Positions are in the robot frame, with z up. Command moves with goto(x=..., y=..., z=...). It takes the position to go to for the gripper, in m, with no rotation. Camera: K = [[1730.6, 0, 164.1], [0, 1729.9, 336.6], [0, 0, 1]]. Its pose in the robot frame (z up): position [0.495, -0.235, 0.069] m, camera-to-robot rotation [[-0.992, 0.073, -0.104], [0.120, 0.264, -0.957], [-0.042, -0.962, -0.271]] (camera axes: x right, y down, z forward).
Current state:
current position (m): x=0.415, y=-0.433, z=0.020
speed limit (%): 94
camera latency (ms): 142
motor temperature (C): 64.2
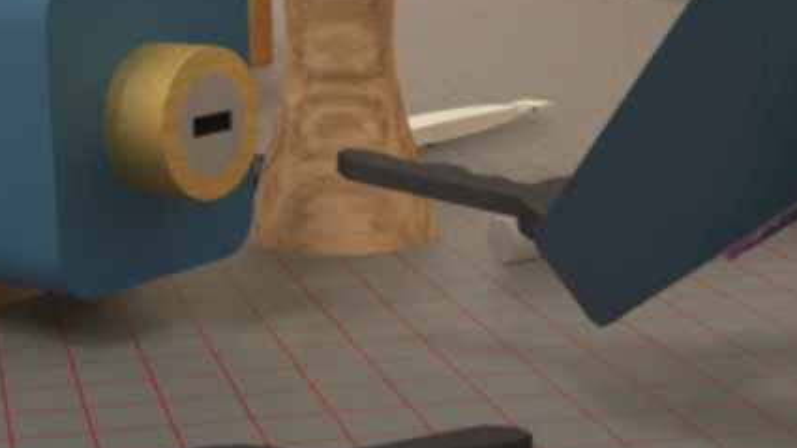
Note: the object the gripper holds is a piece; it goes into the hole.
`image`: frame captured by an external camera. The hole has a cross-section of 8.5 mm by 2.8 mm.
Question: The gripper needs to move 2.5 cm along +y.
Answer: goto(x=0.415, y=-0.408, z=0.020)

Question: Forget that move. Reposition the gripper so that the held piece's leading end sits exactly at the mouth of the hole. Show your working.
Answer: Now at x=0.415, y=-0.433, z=0.020
Move by x=0.015, y=-0.015, z=0.003
x: 0.415 + 0.015 = 0.430
y: -0.433 - 0.015 = -0.448
z: 0.020 + 0.003 = 0.023
Final answer: goto(x=0.430, y=-0.448, z=0.023)

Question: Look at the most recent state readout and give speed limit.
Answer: 94%
